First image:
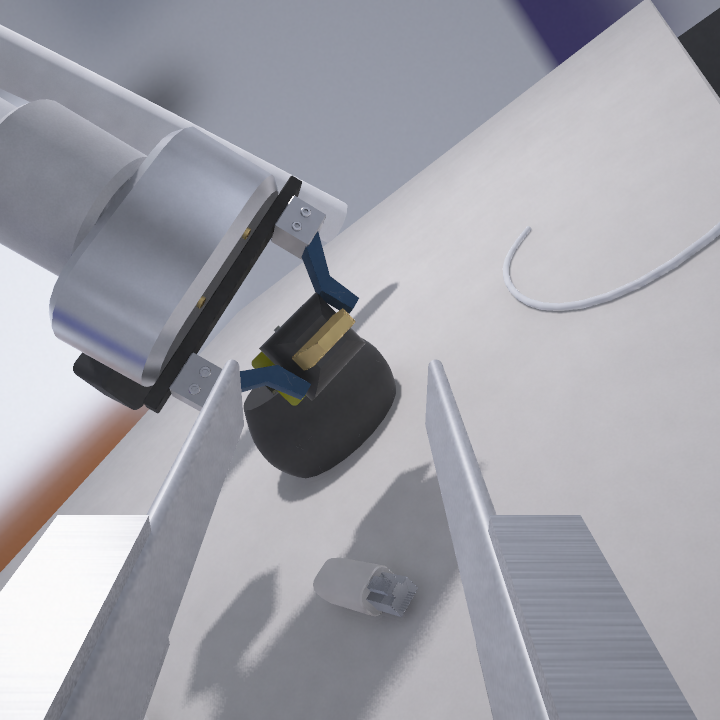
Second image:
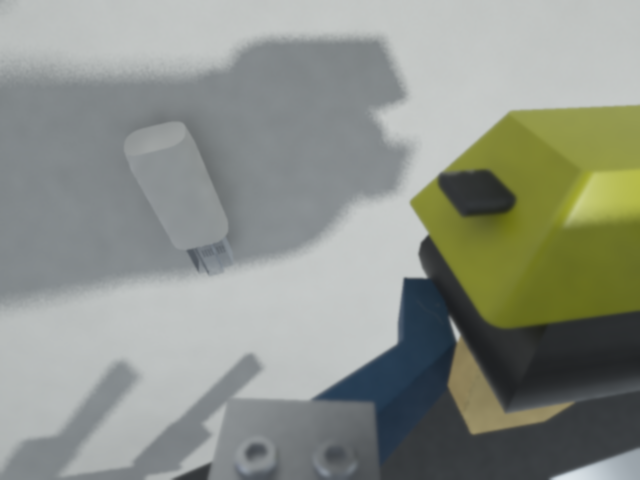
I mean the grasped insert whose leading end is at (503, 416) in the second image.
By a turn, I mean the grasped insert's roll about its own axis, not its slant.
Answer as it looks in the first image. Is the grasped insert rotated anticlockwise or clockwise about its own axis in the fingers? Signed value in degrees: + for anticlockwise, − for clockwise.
-13.5

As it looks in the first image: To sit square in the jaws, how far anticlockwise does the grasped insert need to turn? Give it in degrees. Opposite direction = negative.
+13.5

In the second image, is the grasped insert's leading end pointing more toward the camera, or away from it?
away

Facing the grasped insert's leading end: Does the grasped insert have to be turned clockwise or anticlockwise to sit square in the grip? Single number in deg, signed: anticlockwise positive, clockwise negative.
+13.5

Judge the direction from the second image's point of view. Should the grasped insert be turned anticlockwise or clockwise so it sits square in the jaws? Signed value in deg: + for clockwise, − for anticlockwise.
+13.5
